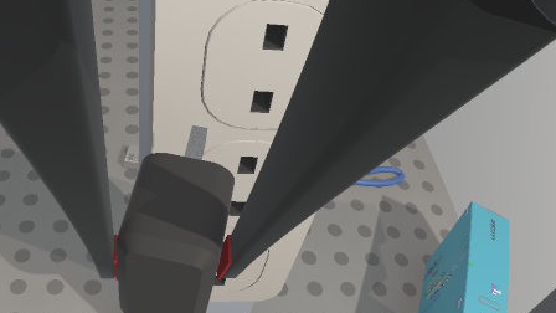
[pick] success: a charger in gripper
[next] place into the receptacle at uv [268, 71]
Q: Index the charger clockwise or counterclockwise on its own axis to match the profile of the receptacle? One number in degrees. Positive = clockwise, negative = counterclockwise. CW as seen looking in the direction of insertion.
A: 0
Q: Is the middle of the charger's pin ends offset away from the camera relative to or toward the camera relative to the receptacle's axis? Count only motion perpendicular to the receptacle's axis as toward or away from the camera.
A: away
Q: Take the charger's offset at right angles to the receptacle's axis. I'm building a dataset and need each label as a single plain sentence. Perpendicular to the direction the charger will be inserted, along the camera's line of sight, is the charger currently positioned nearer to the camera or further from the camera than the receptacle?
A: It is positioned further from the camera.
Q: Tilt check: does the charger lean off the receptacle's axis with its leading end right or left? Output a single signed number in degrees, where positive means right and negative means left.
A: 15
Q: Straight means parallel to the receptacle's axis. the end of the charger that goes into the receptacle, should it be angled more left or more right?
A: left
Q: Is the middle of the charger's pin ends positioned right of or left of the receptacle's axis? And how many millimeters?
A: left, 24.3 mm
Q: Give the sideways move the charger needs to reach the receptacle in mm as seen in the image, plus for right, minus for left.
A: +24.3 mm
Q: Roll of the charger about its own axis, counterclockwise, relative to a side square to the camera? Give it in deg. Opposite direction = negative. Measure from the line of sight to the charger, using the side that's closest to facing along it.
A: 4
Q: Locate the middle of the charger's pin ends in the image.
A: [195, 161]
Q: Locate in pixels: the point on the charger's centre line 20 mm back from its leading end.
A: [181, 217]
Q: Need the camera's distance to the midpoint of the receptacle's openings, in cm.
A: 14.7 cm
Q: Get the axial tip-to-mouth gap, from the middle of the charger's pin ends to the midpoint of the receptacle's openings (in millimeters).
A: 11.8 mm
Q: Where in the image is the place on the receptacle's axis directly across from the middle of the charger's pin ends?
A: [276, 99]
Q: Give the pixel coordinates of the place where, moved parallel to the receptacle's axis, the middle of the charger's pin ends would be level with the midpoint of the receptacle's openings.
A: [192, 132]
